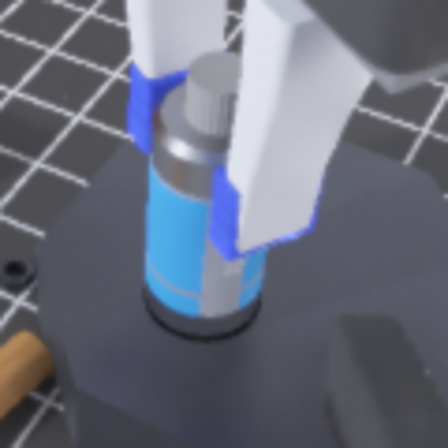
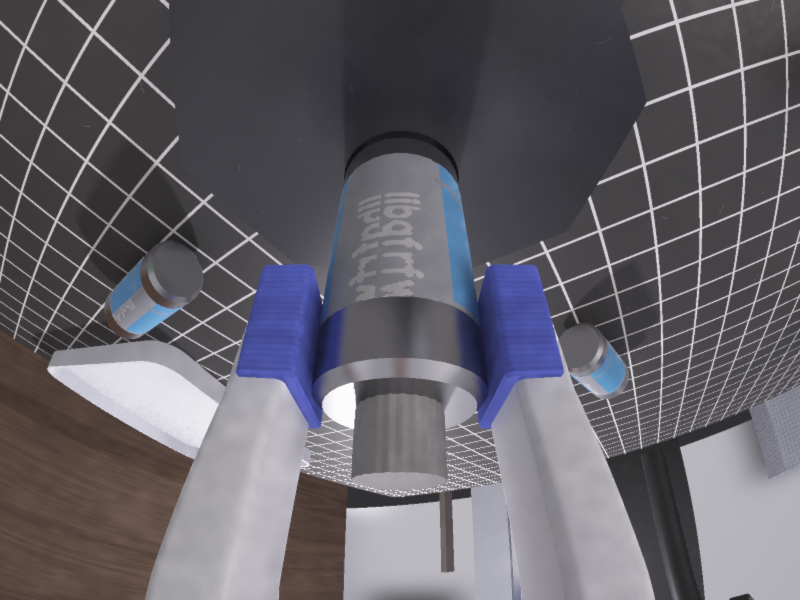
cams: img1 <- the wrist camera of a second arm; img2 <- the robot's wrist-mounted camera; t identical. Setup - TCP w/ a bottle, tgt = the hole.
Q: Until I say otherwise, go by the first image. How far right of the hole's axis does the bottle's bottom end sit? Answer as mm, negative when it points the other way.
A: 0
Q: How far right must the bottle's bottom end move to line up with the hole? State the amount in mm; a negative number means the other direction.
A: 0
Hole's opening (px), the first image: (202, 295)
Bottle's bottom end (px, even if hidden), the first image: (201, 295)
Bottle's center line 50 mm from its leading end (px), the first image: (214, 155)
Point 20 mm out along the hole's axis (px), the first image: (207, 244)
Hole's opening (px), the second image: (401, 181)
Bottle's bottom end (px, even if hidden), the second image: (400, 182)
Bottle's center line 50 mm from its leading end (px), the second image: (400, 345)
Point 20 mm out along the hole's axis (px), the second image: (401, 231)
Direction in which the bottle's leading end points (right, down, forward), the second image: [0.01, -0.79, 0.61]
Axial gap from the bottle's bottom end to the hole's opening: 0 mm
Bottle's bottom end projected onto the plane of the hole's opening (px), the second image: (400, 181)
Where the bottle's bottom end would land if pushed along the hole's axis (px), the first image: (201, 295)
